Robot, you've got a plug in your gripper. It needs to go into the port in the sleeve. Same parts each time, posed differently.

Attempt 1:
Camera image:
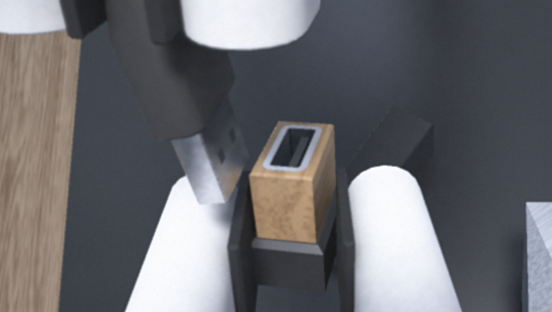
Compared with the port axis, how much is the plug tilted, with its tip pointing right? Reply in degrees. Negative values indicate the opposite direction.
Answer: 10
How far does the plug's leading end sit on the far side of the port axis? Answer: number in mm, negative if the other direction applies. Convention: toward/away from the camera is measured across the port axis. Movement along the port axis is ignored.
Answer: -12.4
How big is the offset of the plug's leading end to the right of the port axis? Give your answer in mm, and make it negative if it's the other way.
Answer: -11.2
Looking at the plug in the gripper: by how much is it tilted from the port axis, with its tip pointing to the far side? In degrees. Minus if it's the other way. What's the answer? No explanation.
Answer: -2
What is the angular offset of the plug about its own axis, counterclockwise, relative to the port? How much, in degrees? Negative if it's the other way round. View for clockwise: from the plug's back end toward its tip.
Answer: 2
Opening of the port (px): (293, 147)
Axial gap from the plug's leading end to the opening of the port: 2.9 mm

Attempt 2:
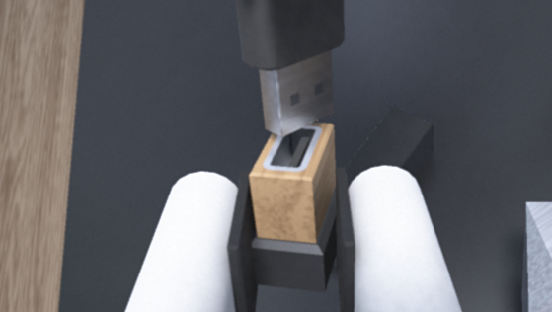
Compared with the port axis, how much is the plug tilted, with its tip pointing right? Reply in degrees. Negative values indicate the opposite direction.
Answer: 0
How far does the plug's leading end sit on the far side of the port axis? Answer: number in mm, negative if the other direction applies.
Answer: 4.3
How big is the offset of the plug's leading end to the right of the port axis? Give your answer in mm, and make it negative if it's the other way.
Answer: 1.4
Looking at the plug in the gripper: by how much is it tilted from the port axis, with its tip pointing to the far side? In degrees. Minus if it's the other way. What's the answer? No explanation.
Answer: -2
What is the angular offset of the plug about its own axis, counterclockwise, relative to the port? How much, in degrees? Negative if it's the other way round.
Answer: -34
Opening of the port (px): (293, 147)
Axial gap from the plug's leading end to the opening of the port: 2.3 mm

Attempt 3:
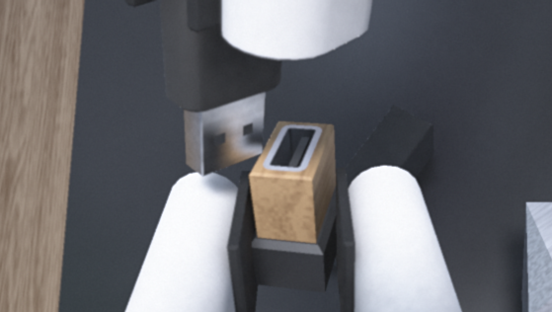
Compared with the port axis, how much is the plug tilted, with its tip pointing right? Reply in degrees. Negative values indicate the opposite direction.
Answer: -8
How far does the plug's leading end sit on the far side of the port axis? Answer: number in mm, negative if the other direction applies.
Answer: -3.4
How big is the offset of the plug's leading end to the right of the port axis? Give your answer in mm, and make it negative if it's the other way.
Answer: -11.4
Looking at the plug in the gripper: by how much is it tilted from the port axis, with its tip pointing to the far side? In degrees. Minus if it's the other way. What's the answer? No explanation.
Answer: 2
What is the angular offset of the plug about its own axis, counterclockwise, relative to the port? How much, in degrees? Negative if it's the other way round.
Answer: -34
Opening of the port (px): (293, 147)
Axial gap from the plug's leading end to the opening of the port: 1.2 mm

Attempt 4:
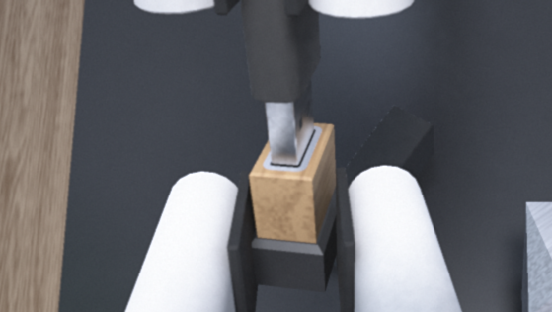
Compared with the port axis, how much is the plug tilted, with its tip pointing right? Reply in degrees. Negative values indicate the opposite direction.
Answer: 0
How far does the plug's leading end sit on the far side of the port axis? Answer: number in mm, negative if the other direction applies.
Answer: 0.0
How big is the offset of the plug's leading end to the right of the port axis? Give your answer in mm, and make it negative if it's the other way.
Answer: 0.0
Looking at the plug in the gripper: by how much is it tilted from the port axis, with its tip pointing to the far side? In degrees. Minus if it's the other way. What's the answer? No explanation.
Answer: 0
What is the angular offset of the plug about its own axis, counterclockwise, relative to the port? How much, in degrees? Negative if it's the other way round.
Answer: 0
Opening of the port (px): (293, 147)
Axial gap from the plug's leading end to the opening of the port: 0.1 mm

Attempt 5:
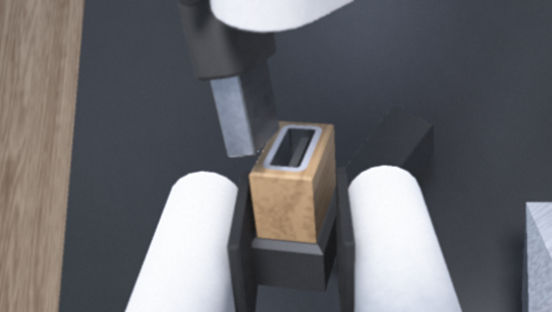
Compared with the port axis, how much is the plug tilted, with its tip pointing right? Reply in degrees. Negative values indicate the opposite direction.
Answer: 5
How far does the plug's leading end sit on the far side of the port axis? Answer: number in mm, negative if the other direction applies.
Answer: -5.1
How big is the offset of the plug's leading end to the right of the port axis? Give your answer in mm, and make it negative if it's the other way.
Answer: -6.1
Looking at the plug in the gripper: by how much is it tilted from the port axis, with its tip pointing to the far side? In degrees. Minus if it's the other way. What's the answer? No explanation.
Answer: -12
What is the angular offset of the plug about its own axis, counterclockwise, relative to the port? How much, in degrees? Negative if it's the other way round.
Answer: -2
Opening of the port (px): (293, 147)
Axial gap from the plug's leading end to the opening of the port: 4.3 mm

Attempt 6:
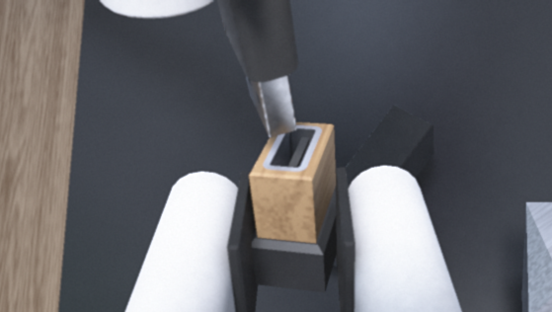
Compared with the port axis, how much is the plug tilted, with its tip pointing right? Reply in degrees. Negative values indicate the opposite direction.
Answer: 4
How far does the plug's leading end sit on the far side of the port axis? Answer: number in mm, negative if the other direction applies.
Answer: 0.8
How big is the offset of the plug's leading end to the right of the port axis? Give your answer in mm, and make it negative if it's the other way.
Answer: -2.9
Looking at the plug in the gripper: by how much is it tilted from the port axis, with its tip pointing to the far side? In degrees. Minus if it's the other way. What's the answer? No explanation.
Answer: 12
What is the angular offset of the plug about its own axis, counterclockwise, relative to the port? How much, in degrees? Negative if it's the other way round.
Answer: 31
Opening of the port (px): (293, 147)
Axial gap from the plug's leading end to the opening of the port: 6.2 mm

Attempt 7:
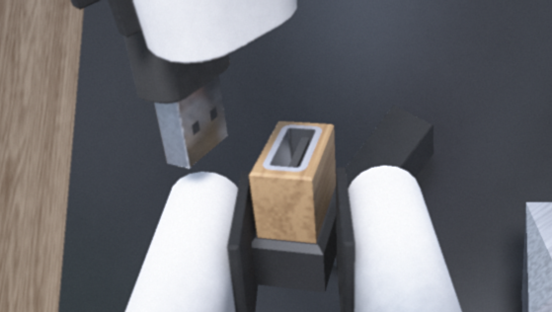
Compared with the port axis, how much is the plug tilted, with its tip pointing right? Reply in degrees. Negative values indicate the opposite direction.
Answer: -1
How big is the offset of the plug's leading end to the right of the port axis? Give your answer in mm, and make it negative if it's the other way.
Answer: -15.8
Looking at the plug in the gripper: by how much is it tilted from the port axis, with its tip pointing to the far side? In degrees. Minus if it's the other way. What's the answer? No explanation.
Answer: -2
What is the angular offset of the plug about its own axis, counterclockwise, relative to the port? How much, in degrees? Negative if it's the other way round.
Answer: -12
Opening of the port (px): (293, 147)
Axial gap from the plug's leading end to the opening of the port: 0.4 mm

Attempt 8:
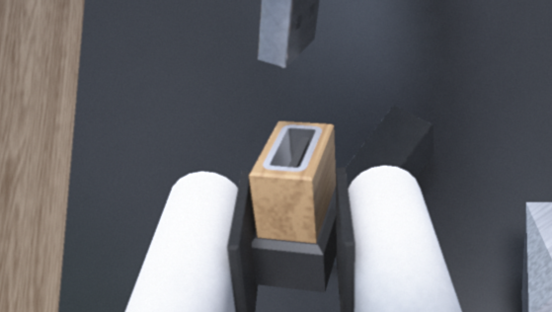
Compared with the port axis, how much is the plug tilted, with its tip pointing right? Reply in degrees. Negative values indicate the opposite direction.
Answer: -10
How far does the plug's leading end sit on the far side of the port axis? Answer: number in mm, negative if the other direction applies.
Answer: 0.1
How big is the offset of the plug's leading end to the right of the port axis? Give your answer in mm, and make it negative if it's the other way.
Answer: 0.2
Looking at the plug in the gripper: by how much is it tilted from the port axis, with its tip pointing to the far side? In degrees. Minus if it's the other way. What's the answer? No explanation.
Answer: 3
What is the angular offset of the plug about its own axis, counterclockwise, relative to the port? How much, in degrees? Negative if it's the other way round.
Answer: -8
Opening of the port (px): (293, 147)
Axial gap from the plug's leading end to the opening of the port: 16.7 mm
